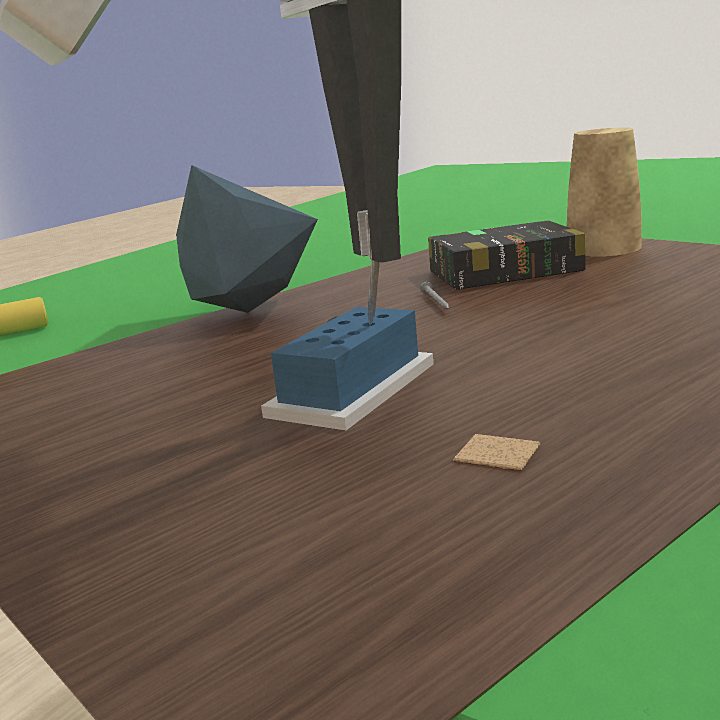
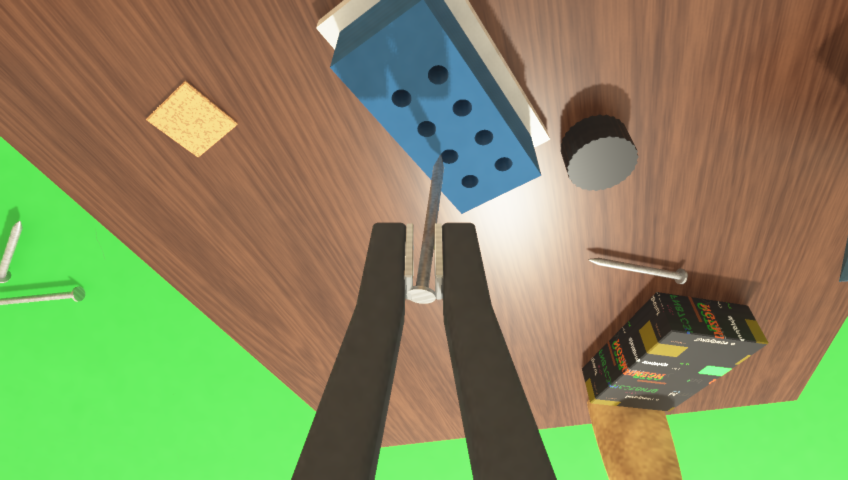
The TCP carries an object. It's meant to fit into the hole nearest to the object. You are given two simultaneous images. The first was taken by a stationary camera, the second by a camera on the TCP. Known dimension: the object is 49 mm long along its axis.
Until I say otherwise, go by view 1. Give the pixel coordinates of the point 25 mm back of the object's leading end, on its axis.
[375, 267]

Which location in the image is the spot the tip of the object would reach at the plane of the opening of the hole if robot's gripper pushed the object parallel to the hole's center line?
[370, 326]

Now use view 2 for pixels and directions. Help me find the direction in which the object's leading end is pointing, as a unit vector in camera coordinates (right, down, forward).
[0.12, -0.82, 0.56]

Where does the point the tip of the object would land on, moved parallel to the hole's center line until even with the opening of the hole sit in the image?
[440, 155]

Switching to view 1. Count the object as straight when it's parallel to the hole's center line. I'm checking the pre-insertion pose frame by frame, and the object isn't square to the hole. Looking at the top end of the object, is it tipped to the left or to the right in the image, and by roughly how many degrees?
To the right, about 10°

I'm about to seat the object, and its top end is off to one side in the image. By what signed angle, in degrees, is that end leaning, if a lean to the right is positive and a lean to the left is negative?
10°

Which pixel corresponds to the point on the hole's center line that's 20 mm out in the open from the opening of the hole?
[363, 278]

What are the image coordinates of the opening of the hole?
[368, 324]

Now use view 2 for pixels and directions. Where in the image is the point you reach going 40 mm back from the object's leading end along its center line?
[424, 266]

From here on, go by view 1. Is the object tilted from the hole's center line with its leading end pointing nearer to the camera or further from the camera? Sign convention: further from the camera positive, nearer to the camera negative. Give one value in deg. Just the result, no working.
3

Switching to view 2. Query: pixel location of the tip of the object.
[440, 155]

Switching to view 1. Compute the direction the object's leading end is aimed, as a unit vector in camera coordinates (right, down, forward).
[-0.08, 0.92, 0.37]

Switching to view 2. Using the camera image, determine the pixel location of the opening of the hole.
[449, 156]

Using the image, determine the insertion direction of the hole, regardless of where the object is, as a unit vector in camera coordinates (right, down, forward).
[0.00, -0.74, 0.68]

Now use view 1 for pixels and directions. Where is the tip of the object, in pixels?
[370, 325]

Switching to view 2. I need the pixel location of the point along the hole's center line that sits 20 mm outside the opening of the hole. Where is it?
[451, 201]

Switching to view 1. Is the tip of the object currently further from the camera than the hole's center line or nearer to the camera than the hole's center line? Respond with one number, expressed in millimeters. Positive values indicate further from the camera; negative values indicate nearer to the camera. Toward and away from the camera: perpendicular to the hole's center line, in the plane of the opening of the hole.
-3

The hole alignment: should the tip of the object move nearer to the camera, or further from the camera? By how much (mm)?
Further, 3 mm
